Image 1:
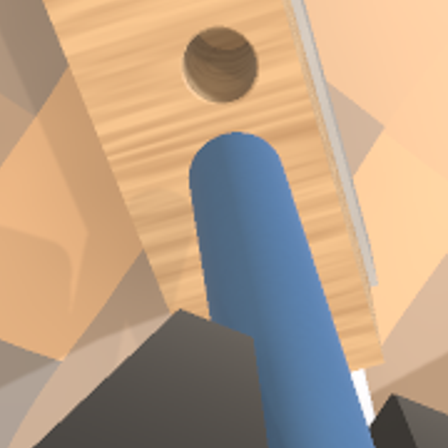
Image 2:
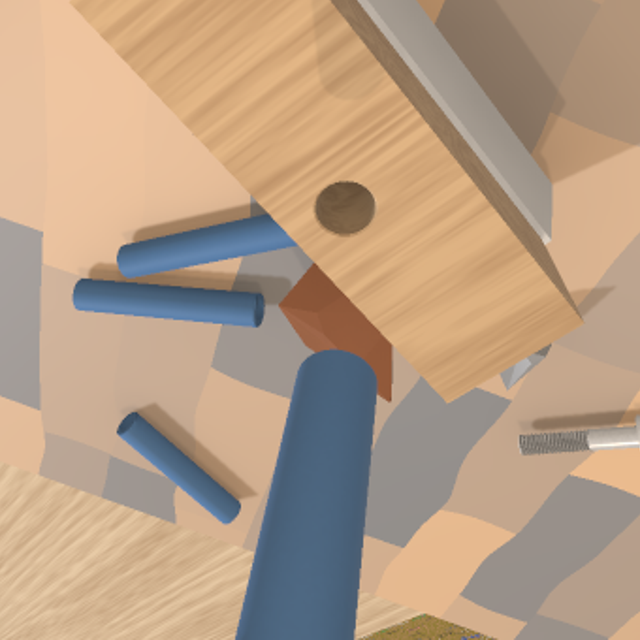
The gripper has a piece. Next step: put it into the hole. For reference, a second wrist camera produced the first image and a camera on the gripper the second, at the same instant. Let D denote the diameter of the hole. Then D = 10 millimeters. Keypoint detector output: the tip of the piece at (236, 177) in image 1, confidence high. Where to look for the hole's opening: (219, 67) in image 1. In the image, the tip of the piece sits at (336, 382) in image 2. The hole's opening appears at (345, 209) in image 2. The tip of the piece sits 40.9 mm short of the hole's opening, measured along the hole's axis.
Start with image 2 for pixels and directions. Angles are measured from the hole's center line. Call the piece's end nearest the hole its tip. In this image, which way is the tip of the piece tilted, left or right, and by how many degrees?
Right, 8 degrees

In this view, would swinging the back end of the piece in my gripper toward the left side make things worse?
Yes

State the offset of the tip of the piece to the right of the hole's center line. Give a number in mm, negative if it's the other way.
-2.7

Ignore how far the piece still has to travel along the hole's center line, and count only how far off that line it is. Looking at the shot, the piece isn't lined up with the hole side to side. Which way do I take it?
Right

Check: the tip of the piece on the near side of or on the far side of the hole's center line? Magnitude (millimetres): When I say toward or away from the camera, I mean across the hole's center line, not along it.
Far side, 1.3 mm

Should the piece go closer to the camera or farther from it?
Closer
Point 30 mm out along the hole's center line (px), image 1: (211, 144)
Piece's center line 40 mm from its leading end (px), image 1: (293, 415)
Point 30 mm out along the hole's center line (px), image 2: (354, 318)
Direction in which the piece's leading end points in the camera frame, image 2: [0.12, -0.44, 0.89]
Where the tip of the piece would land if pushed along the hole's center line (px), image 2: (329, 217)
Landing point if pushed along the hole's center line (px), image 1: (242, 64)

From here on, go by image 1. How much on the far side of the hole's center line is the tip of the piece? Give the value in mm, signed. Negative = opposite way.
-0.7

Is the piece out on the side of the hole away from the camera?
No

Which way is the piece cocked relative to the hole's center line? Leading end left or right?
Left
